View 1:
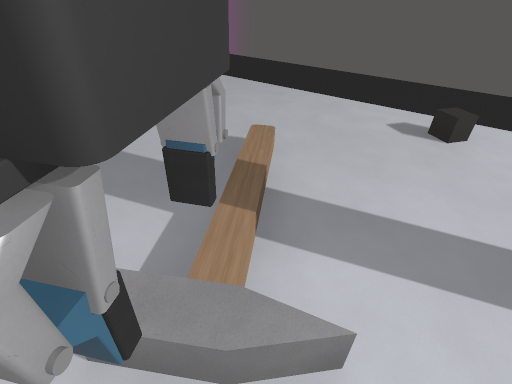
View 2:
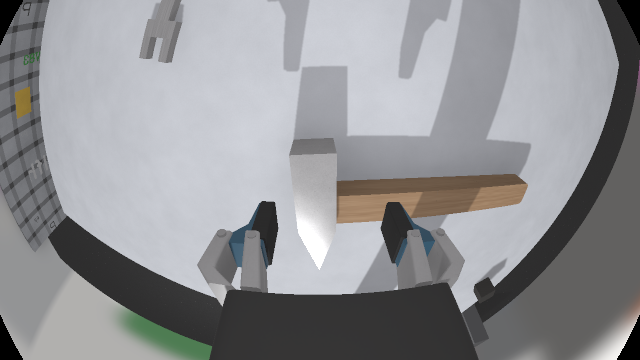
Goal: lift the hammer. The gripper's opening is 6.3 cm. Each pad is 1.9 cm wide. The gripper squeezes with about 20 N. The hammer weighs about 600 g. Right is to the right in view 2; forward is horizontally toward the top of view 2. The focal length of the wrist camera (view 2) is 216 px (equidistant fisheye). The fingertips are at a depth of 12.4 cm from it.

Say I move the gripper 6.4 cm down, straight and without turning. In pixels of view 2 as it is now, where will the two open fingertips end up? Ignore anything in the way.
(288, 166) and (363, 167)

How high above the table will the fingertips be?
-1.5 cm

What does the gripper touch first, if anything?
The hammer

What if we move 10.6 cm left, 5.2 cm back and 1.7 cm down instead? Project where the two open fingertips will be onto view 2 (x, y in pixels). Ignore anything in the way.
(176, 243) and (237, 250)

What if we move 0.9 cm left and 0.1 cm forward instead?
(262, 214) and (369, 215)

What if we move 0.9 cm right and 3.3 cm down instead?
(296, 186) and (383, 186)

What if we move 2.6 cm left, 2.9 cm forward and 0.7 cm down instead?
(228, 166) and (341, 167)
